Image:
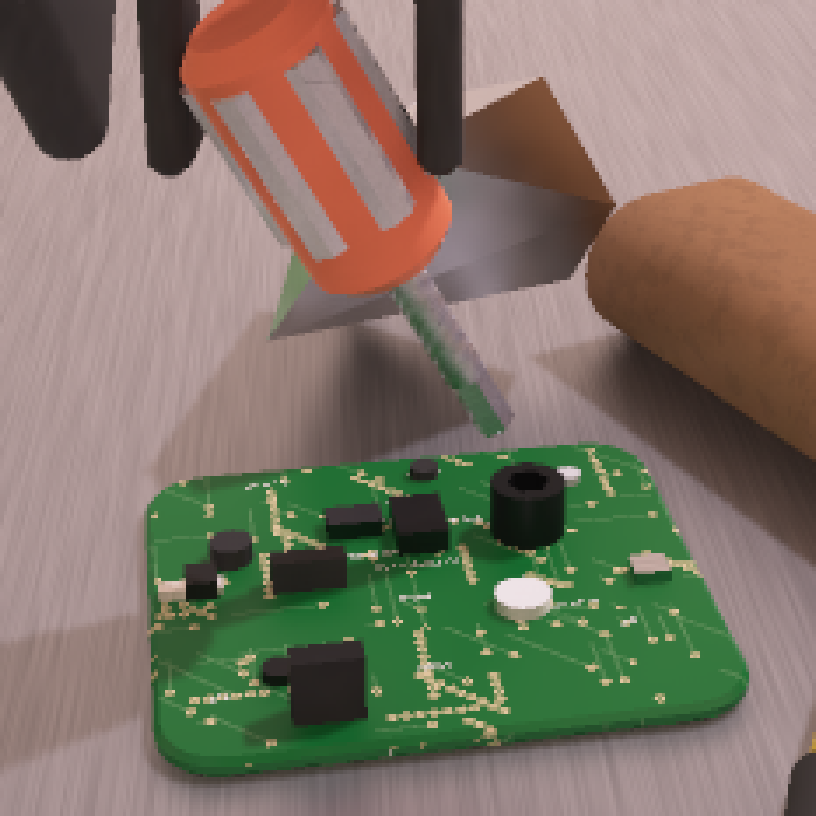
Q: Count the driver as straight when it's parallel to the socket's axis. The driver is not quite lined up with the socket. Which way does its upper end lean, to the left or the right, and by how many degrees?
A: To the left, 26.1°
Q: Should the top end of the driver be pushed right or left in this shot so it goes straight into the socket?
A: Right.
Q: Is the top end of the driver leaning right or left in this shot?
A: Left.
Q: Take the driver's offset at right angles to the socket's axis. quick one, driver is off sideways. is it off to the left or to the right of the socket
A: to the left
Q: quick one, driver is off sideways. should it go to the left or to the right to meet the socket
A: to the right
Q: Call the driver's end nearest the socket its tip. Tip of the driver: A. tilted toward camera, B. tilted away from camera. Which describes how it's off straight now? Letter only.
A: B
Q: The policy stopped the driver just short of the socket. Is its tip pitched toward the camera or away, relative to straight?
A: Its tip is pitched away from the camera.
